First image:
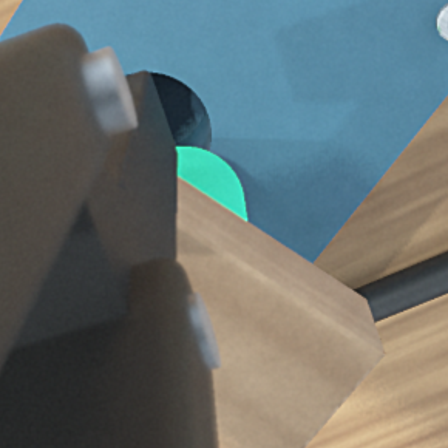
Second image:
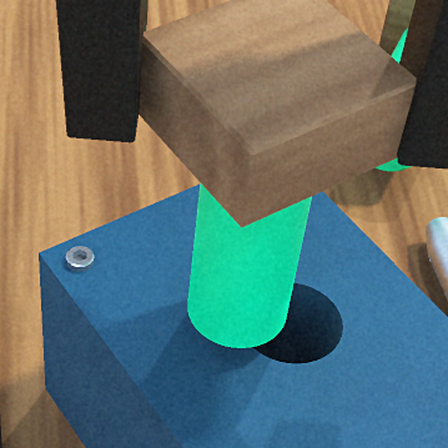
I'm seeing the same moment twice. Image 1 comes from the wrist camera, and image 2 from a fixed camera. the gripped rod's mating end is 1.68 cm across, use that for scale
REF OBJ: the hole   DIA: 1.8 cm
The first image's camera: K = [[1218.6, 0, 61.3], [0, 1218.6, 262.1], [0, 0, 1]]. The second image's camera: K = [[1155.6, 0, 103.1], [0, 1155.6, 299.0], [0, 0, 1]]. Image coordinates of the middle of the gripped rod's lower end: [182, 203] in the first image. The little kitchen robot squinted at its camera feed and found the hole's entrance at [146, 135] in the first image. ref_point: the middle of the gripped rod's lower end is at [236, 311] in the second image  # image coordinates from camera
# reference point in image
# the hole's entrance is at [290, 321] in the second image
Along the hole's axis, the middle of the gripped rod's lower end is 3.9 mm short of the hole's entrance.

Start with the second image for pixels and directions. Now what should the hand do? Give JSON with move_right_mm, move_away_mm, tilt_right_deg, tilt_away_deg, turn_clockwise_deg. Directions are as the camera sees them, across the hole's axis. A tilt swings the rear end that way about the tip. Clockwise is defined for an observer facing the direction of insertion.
{"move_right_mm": 9.3, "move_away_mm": 3.2, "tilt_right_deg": 0, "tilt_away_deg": 0, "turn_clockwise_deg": 0}
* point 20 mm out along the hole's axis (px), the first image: [141, 180]
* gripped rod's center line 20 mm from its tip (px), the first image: [182, 256]
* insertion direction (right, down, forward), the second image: [-0.01, 0.63, 0.77]
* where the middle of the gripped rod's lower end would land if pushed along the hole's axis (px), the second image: [234, 325]
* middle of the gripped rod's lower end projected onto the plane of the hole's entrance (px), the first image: [182, 194]
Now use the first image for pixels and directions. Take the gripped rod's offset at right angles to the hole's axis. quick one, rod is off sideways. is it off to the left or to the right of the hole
to the right
